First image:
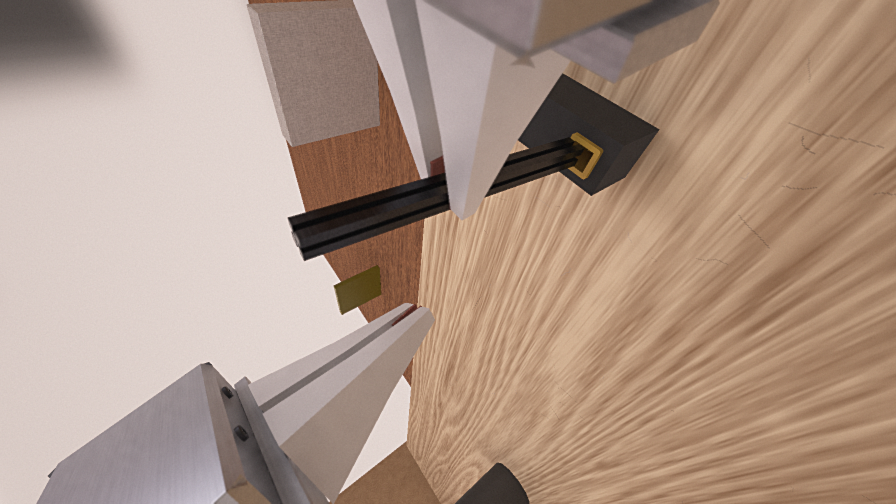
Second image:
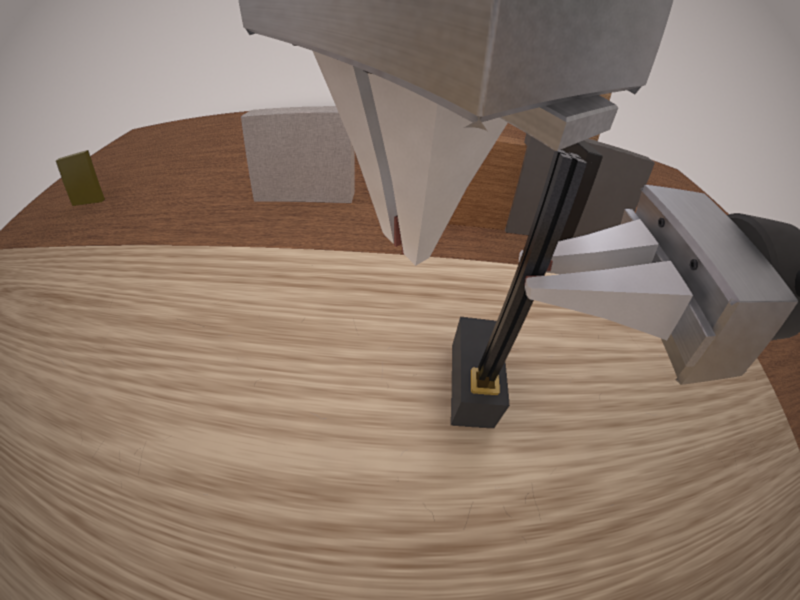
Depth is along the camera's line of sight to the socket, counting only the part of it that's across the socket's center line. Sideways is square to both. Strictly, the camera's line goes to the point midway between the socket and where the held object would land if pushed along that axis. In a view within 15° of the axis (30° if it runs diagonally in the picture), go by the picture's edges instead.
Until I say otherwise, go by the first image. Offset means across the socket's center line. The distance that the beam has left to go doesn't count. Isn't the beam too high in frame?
Yes
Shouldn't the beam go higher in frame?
No
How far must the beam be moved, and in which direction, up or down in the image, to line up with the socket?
4 mm down
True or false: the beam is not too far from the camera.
False
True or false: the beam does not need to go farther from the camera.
True
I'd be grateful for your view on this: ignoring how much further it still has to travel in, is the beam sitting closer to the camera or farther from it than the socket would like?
farther
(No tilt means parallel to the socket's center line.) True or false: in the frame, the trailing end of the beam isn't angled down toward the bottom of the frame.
True
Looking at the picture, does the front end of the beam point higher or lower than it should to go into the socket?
lower
